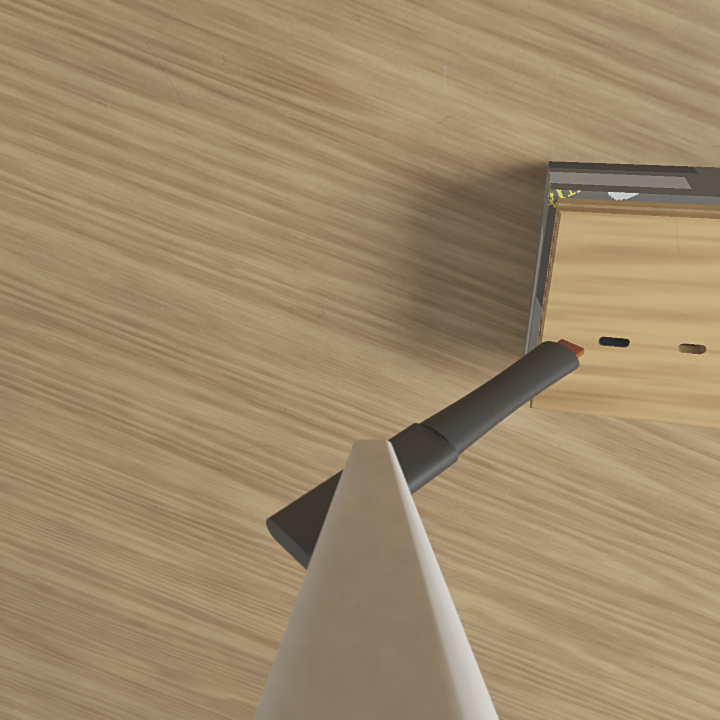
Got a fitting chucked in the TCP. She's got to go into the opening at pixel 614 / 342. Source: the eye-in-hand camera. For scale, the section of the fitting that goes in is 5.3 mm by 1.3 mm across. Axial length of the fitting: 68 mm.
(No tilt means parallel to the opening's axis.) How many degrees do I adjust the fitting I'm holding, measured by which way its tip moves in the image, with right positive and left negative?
-33°

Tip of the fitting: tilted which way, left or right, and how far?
33° to the right

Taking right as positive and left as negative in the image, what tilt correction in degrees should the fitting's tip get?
-33°

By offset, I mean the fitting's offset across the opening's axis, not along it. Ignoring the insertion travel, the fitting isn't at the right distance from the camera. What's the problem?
It's too close to the camera.

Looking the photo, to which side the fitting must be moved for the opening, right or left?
Right

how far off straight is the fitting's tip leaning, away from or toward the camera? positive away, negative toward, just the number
+12°

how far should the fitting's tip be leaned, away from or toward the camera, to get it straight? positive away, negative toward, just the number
-12°

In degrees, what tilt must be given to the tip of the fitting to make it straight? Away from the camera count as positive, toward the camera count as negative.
-12°
